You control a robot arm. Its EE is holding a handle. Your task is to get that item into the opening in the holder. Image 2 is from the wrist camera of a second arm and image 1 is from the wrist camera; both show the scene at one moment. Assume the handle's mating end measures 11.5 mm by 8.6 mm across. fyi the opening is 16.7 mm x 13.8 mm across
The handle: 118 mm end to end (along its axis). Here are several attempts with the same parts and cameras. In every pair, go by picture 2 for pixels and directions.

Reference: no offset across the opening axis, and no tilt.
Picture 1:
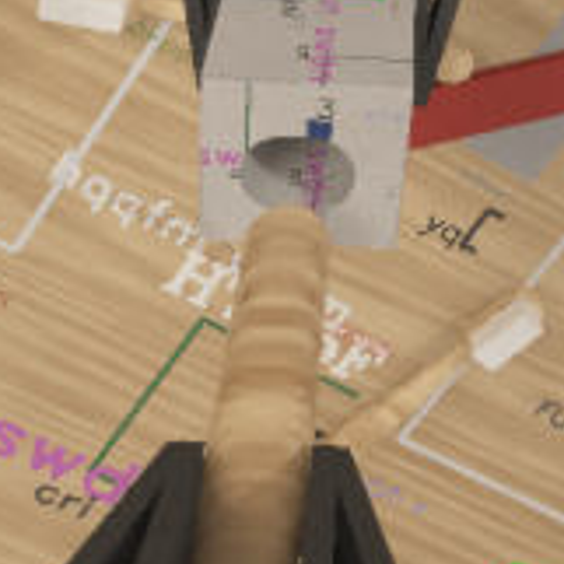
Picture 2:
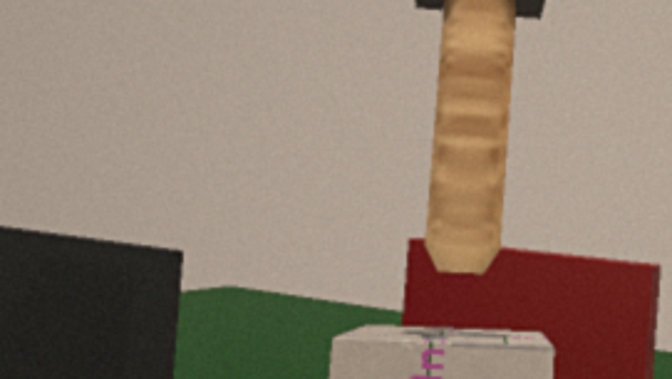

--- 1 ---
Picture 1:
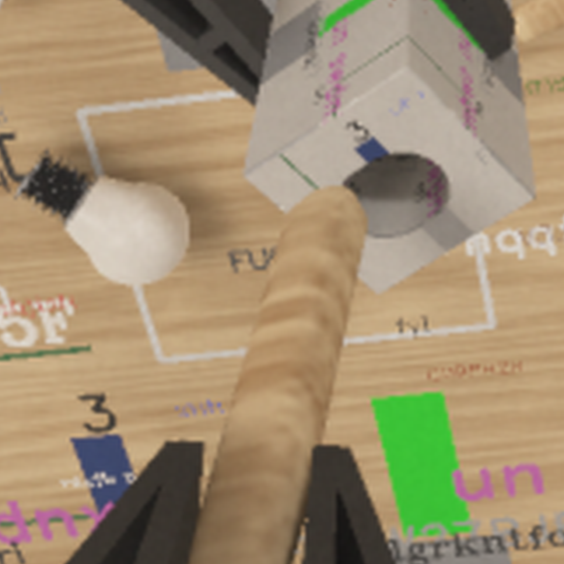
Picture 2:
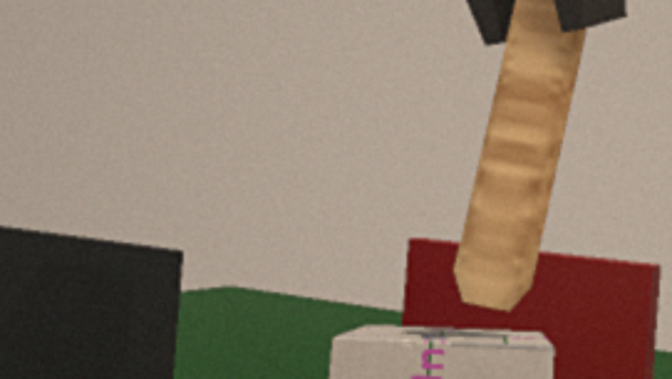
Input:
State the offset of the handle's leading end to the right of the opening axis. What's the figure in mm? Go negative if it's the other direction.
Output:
4.1
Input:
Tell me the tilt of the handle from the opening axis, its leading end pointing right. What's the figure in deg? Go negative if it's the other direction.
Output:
-9
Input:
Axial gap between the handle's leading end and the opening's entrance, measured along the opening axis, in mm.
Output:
4.7 mm
